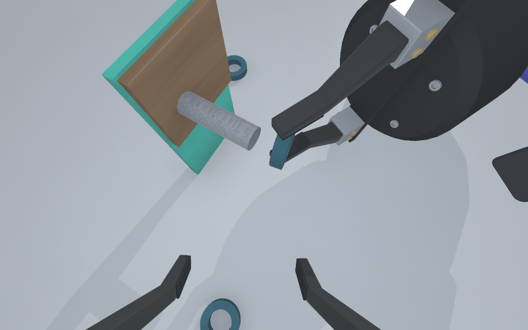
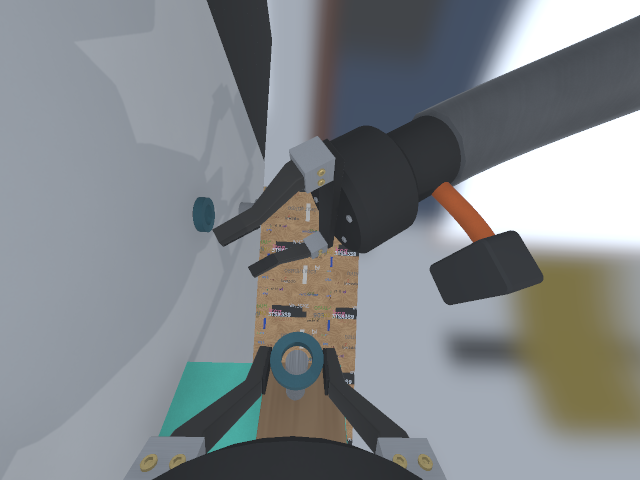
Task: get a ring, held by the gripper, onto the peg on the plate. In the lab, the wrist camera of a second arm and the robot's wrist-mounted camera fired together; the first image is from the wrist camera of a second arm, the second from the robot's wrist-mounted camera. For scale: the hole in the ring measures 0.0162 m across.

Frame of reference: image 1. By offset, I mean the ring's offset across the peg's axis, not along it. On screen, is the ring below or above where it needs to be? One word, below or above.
above
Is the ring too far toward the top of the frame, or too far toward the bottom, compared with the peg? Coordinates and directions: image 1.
Too far toward the top
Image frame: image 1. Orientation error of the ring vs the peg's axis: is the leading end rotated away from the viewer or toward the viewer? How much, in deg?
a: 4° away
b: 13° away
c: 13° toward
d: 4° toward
d
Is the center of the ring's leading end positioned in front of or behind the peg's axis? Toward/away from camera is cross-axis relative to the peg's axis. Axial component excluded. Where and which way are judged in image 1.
behind
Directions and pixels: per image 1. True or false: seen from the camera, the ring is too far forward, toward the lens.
False
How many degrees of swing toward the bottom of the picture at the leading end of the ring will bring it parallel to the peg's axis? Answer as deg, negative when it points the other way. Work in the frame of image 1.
-9
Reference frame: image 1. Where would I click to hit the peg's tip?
(254, 139)
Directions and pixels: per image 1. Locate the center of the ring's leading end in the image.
(278, 140)
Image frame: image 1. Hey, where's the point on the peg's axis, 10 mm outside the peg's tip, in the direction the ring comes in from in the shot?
(271, 148)
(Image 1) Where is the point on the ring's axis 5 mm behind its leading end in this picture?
(287, 143)
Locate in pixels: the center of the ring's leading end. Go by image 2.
(296, 361)
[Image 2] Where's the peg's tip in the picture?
(297, 360)
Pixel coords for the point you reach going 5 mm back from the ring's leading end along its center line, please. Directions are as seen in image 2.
(297, 358)
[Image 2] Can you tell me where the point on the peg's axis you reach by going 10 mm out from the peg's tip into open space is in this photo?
(297, 352)
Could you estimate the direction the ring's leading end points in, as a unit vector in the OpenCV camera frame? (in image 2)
[-0.08, 0.64, 0.77]
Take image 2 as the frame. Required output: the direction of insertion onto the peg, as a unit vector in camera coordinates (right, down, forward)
[-0.08, 0.75, 0.65]
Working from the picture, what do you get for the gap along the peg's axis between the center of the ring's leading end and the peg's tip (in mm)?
11.0 mm
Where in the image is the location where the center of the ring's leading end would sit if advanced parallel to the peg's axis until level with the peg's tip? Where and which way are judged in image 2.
(296, 370)
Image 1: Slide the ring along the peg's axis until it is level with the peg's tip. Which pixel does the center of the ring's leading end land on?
(259, 130)
